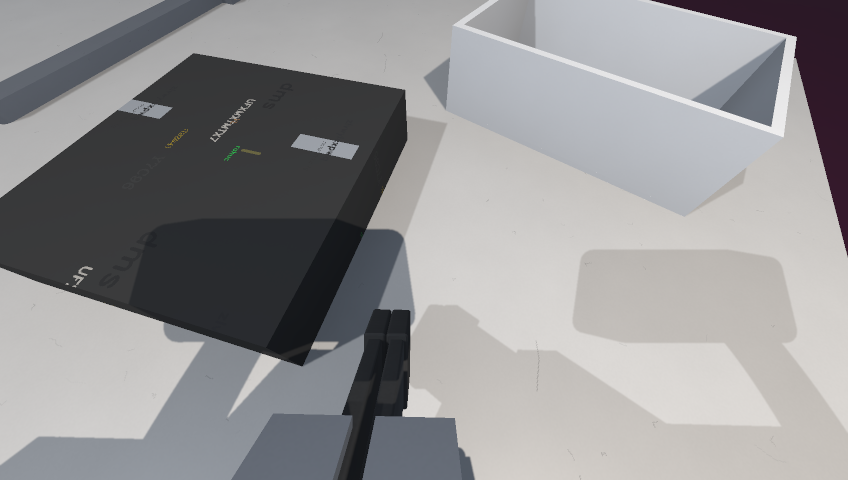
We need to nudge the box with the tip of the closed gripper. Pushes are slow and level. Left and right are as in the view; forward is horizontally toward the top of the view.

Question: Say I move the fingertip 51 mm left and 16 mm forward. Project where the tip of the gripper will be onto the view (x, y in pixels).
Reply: (250, 294)

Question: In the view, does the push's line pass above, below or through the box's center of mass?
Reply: Below it

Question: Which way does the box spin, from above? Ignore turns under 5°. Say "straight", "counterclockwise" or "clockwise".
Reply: clockwise

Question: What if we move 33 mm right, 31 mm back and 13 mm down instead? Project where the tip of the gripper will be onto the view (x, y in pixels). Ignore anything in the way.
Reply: (497, 455)

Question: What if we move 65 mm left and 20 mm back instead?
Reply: (161, 413)
